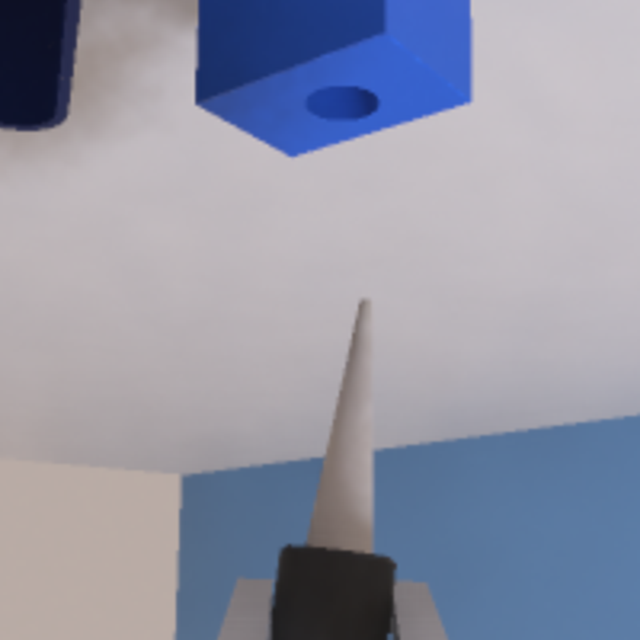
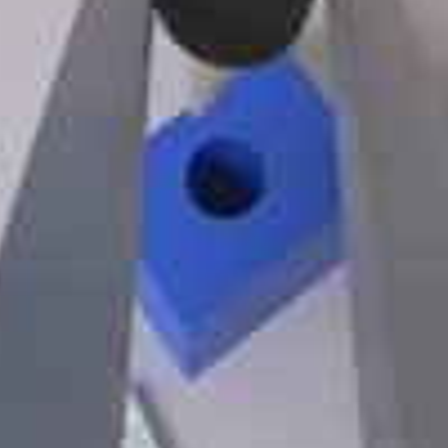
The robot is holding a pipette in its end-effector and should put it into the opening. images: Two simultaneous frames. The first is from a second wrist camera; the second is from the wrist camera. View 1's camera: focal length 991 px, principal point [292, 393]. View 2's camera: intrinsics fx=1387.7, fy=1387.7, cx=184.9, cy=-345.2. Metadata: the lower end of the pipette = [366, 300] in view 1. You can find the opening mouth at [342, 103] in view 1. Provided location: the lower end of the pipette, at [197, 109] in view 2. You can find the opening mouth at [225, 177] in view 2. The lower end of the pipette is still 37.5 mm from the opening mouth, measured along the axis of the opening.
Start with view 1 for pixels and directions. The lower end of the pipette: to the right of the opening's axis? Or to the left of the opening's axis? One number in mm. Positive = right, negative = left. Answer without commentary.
4.6
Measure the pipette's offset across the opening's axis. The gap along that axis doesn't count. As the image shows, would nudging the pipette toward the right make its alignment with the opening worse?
Yes
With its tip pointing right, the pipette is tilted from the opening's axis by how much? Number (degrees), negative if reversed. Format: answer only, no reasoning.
6
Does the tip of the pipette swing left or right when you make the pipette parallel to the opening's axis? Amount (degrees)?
left, 6°
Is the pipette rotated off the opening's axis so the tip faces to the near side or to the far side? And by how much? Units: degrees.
far side, 1°
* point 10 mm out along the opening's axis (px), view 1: [341, 155]
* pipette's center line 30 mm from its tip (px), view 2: [218, 34]
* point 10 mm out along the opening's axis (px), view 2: [225, 159]
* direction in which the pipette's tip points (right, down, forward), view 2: [-0.09, 0.59, 0.80]
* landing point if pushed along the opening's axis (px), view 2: [198, 183]
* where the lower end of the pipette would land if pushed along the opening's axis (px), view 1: [367, 101]
